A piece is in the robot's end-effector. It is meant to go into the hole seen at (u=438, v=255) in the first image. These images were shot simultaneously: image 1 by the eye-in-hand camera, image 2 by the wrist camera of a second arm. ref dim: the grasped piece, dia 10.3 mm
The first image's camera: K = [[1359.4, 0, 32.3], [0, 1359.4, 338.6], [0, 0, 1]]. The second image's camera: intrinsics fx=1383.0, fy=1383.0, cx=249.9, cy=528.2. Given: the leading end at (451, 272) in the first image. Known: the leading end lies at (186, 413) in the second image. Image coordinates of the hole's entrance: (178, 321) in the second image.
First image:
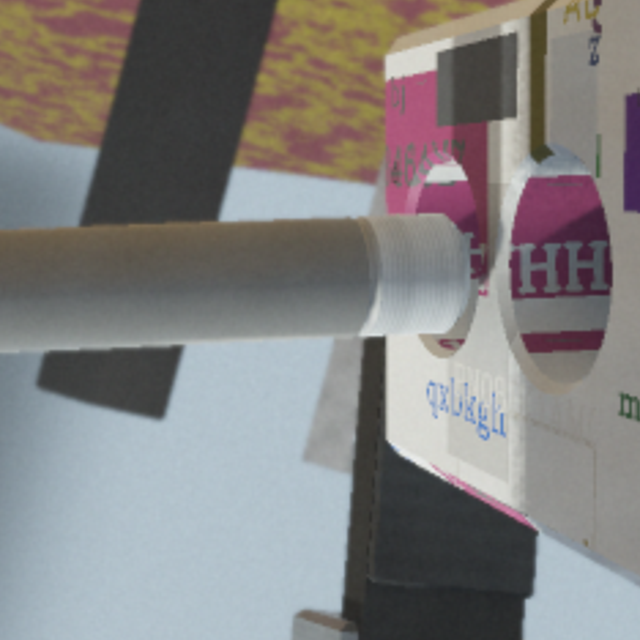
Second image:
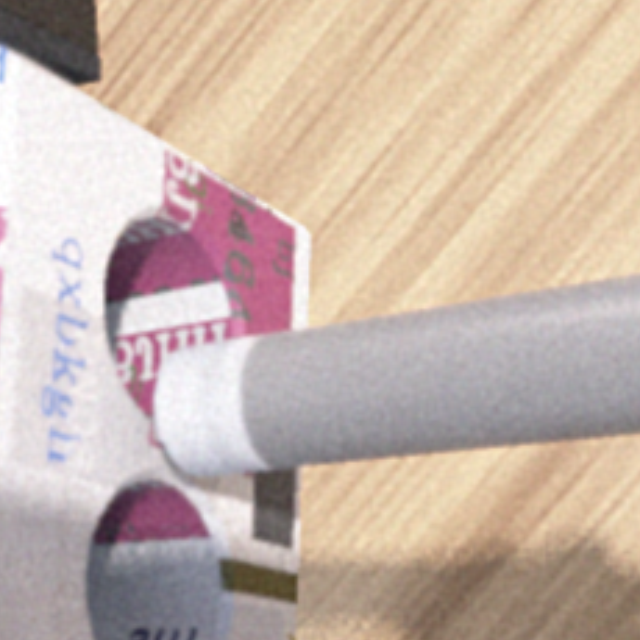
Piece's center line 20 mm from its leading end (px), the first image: (221, 282)
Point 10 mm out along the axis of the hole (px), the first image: (331, 259)
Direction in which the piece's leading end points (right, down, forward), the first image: [1.00, -0.04, 0.08]
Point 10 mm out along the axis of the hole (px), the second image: (279, 303)
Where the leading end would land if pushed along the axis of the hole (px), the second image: (165, 416)
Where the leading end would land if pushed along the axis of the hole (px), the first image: (474, 271)
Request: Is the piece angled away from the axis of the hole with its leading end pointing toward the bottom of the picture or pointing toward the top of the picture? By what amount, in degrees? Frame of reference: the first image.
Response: 0°
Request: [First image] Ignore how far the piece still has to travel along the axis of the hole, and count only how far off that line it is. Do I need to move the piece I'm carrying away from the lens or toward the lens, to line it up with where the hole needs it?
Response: I need to move it away from the lens.
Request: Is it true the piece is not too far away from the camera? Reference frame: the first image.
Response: Yes
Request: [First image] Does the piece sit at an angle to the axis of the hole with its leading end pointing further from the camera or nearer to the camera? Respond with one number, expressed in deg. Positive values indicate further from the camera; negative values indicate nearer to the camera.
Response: 0
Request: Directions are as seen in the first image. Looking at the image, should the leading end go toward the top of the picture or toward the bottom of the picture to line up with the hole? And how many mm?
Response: 1.6 mm up
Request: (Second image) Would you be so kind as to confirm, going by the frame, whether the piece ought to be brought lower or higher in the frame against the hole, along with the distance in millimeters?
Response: Higher, 7.4 mm
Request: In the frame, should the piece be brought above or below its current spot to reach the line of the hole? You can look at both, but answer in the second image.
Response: Above
